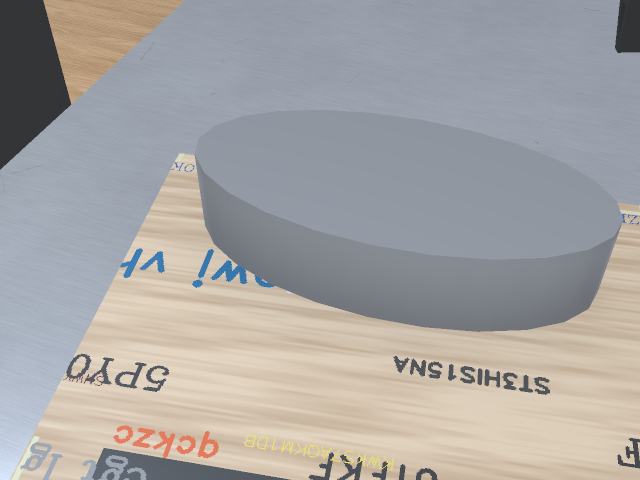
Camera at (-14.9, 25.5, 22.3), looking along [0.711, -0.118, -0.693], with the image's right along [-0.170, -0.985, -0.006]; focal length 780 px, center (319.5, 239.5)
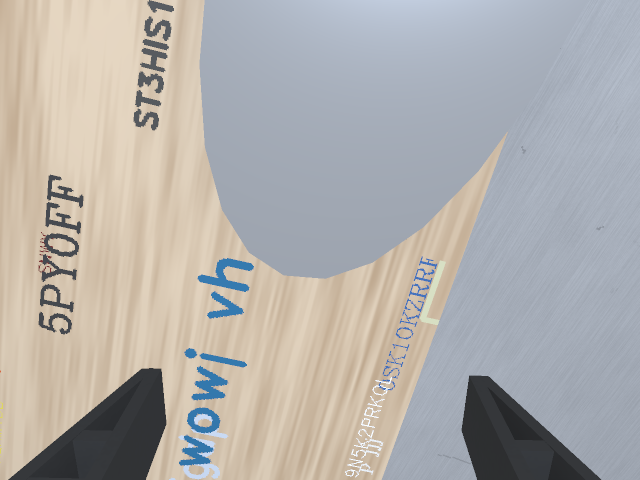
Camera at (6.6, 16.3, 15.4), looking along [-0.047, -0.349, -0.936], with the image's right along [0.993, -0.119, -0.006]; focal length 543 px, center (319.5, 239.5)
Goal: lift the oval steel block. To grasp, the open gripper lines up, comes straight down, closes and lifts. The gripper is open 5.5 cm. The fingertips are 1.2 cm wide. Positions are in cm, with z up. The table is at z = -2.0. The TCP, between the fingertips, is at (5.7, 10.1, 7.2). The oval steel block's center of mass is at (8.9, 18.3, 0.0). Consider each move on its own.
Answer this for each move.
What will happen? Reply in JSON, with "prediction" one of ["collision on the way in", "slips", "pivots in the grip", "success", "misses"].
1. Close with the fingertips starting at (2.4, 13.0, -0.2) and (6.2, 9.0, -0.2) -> {"prediction": "slips"}
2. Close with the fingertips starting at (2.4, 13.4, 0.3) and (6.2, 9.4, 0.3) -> {"prediction": "slips"}
